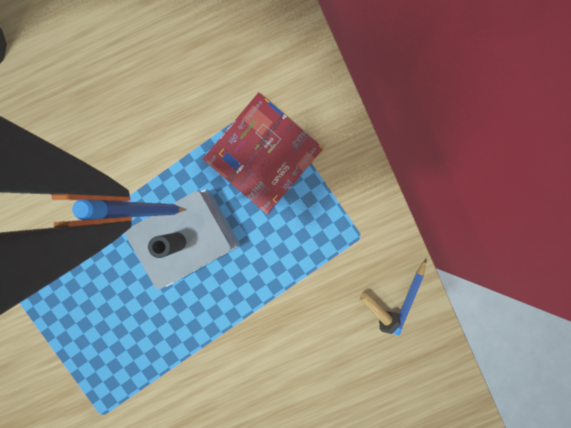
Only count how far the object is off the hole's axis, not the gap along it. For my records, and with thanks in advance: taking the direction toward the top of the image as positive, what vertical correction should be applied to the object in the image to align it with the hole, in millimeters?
-30.7 mm
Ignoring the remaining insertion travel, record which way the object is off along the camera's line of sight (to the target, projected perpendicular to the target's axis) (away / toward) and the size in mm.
Toward, 32.4 mm
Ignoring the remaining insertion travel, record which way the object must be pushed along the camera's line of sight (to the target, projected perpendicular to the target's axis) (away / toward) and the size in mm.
Away, 32.4 mm
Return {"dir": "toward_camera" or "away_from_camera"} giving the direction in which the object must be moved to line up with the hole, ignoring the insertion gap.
{"dir": "away_from_camera"}
